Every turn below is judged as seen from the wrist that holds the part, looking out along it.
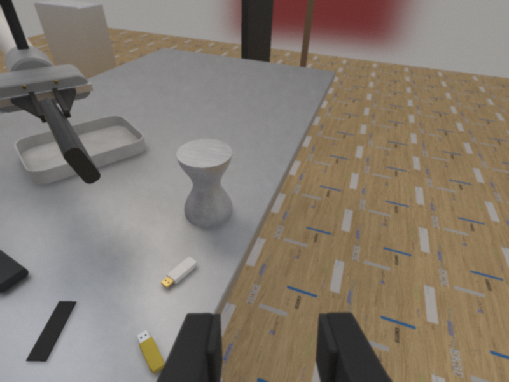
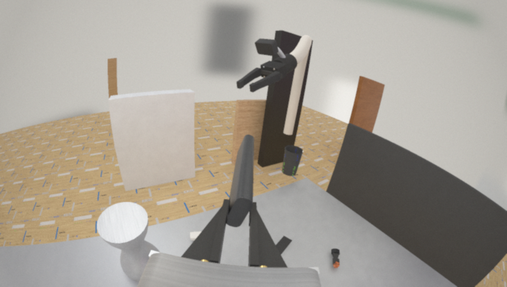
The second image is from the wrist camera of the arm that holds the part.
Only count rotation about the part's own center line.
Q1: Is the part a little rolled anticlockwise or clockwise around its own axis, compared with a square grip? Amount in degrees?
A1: clockwise, 17°
